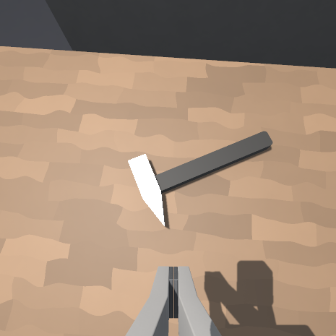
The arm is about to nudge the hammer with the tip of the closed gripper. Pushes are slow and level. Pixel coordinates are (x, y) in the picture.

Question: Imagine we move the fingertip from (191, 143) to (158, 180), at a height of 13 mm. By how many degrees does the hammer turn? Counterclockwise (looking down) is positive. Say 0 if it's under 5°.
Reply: -24
